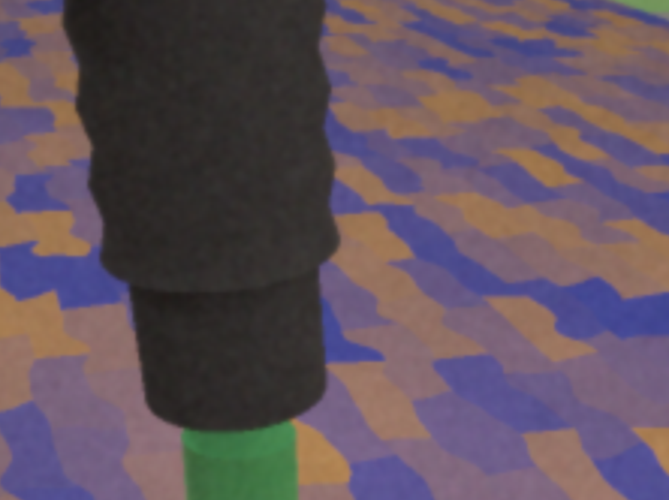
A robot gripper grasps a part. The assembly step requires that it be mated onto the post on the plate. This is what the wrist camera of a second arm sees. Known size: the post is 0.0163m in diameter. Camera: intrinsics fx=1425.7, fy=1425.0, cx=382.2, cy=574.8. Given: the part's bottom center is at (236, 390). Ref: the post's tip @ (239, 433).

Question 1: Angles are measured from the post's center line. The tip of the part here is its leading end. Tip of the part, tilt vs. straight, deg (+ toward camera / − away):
-2.1°
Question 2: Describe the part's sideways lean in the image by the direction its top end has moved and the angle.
Left, 3.3°
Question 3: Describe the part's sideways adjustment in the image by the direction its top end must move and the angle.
Right, 3.3°
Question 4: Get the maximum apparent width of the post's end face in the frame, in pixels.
115 px
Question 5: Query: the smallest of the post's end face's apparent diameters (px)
49 px
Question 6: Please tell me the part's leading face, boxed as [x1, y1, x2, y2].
[146, 352, 327, 433]
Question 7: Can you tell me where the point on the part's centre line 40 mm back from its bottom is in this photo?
(204, 97)
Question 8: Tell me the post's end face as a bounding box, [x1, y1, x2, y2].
[181, 409, 296, 459]
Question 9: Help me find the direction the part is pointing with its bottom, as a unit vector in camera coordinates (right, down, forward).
[0.04, 0.83, 0.55]
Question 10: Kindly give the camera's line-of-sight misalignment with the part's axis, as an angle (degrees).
64.1°
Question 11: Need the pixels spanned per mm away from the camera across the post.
3.1
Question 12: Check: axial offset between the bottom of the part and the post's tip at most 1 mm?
No
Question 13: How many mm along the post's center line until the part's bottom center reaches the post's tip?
7 mm
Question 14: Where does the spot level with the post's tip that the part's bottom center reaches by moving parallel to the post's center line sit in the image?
(238, 433)
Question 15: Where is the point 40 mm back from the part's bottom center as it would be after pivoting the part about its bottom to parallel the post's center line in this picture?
(222, 94)
